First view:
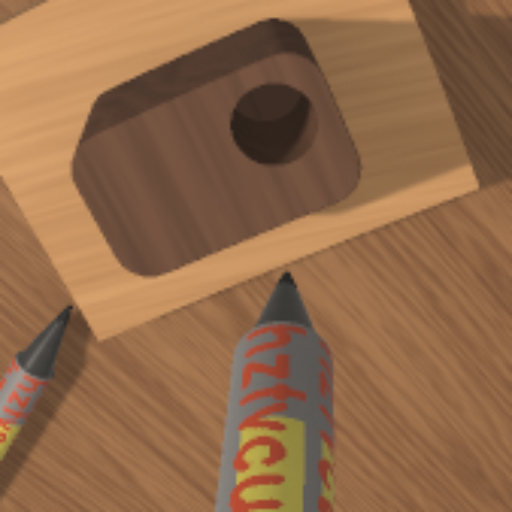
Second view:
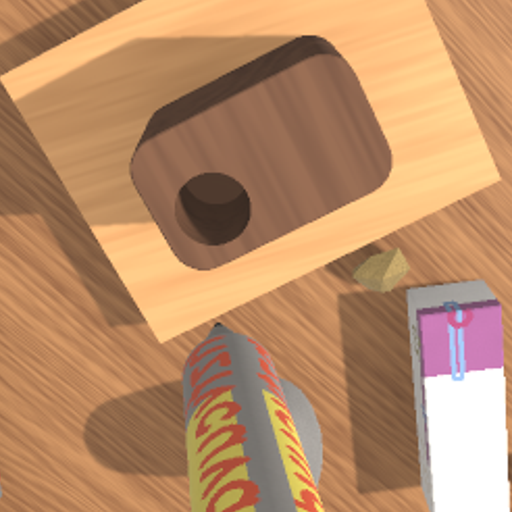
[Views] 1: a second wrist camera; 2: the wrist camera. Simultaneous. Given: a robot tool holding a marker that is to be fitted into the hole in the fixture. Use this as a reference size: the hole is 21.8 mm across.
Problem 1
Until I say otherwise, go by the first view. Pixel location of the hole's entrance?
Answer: (274, 124)

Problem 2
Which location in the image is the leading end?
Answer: (286, 275)

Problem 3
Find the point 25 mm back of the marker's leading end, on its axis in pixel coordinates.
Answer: (283, 356)

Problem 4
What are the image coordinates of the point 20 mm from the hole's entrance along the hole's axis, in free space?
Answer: (280, 148)

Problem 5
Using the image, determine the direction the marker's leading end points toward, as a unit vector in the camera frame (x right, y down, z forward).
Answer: [0.13, -0.67, 0.73]

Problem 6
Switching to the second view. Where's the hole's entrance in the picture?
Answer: (212, 209)

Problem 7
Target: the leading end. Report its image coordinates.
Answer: (218, 326)

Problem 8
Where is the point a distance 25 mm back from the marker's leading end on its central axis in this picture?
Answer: (227, 373)

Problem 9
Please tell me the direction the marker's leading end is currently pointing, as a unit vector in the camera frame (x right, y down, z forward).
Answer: [-0.13, -0.23, 0.96]

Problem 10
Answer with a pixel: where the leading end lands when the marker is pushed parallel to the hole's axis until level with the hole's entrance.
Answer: (224, 200)

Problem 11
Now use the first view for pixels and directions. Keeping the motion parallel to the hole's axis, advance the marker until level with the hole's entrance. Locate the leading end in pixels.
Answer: (260, 134)

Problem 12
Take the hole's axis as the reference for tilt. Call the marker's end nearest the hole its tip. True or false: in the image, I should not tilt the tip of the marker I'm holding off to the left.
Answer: False

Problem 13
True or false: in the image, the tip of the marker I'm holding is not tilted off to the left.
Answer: True

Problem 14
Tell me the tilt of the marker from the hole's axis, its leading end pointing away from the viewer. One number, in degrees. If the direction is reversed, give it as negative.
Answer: -5

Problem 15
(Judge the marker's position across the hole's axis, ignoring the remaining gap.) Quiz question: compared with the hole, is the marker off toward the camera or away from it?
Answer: Away from it

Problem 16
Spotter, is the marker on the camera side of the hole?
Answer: No

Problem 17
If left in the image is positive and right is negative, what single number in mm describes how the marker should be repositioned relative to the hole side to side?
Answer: -3.9 mm

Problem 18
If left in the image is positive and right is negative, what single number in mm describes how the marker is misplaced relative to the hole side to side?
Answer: +3.9 mm
